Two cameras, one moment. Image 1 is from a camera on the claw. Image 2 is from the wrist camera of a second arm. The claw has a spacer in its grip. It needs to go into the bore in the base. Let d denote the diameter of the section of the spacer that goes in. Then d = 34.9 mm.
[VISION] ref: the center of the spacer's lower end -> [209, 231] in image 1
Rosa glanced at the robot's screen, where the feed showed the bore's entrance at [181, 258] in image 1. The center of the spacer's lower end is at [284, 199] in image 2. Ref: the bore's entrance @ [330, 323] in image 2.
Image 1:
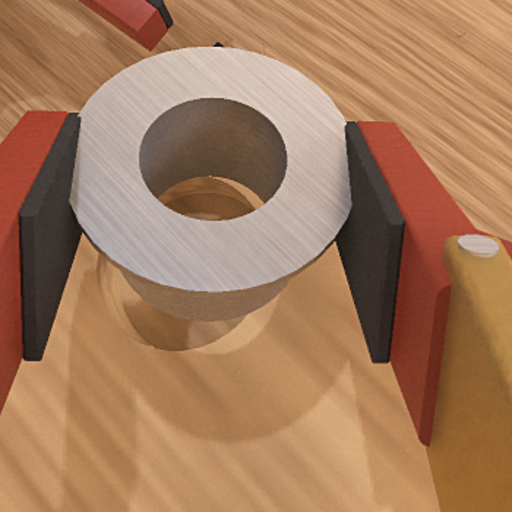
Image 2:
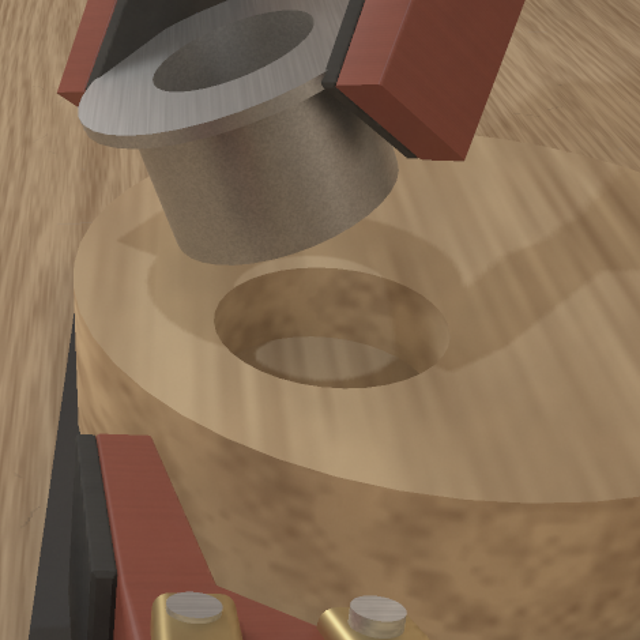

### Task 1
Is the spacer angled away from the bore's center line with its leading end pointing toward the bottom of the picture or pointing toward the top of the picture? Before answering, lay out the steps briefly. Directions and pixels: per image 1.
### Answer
Leading end at [209, 231]
20 mm back along its center line: [212, 171]
If it were straight, that would be at [179, 201]
The difference has a component of 30.2 px toward the top of the picture
At about 5.87 px/mm, that's 30.2 / 5.87 = 5.1 mm
Its back end leans asin(5.1 / 20) = 15° that way, so its leading end points toward the bottom of the picture
=> down
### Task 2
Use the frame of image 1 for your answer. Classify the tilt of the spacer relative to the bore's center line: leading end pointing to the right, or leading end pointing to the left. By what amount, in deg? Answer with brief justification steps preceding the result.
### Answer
Leading end at [209, 231]
20 mm back along its center line: [212, 171]
If it were straight, that would be at [179, 201]
The difference has a component of 30.4 px to the right
At about 5.93 px/mm, that's 30.4 / 5.93 = 5.1 mm
Its back end leans asin(5.1 / 20) = 15° that way, so its leading end points to the left
=> 15° left
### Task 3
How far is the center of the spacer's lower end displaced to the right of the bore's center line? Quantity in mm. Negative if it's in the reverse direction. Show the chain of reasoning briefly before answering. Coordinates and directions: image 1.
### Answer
Leading end at [209, 231], bore at [181, 258]
Gap along the axis ≈ 17.7 mm
Pushed straight in, it lands at [230, 252]
Its miss has a component of 49.1 px to the right
Scale that way ≈ 4.78 px/mm
Offset = 49.1 / 4.78 = 10.3 mm
=> 10.3
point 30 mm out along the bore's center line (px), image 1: [133, 221]
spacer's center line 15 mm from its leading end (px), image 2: [253, 111]
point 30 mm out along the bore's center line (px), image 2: [350, 140]
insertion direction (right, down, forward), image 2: [0.01, 0.83, 0.56]
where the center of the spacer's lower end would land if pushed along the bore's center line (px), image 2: [276, 301]
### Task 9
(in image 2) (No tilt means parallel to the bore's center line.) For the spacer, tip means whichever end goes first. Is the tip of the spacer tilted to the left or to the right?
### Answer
The tip is tilted to the right.
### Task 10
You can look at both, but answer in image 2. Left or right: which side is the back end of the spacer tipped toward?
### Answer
Left
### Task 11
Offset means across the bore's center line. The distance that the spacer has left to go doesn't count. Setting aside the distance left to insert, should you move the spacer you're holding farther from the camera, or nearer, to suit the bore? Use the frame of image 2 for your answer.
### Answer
Nearer
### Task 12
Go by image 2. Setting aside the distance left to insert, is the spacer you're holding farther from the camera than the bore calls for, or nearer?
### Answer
Farther
